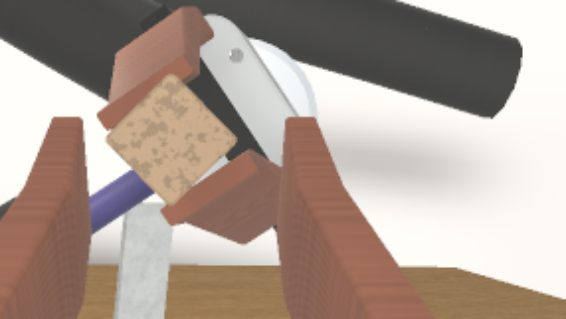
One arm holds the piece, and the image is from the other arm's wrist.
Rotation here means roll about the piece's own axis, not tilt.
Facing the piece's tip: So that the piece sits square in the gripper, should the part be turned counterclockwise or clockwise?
clockwise
